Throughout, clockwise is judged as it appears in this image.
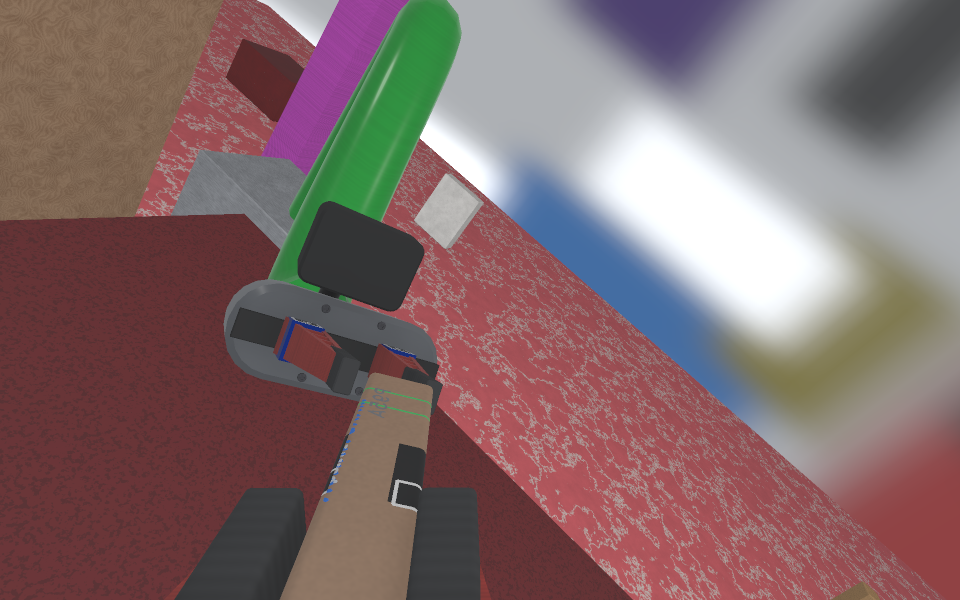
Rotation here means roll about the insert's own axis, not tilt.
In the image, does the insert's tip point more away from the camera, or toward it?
away
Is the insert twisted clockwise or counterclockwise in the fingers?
clockwise
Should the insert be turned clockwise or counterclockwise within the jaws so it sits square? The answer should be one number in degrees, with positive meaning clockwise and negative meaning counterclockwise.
-15
